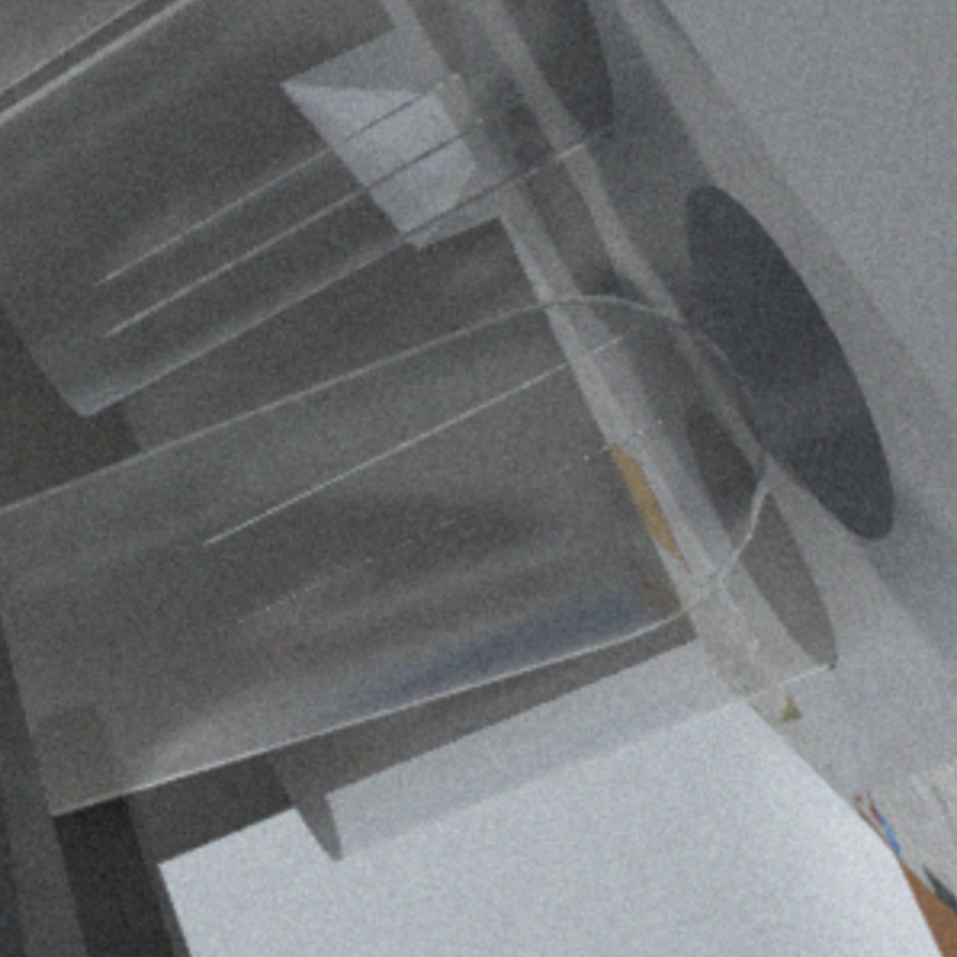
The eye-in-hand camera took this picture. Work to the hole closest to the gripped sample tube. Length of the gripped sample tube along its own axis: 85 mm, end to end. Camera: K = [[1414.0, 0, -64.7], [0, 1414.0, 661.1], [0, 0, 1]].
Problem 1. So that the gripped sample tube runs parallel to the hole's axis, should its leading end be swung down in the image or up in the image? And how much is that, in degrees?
6.6 deg up

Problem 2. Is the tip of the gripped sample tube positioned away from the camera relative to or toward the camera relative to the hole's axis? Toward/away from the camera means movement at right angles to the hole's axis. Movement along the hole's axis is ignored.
away
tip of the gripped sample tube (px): x=750, y=411
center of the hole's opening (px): x=782, y=364
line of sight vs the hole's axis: 77.1 deg
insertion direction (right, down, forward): [0.84, -0.42, -0.33]
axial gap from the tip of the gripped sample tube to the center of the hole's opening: 1.8 mm
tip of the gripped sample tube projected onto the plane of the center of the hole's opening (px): x=775, y=399
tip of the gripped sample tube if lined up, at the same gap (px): x=756, y=376
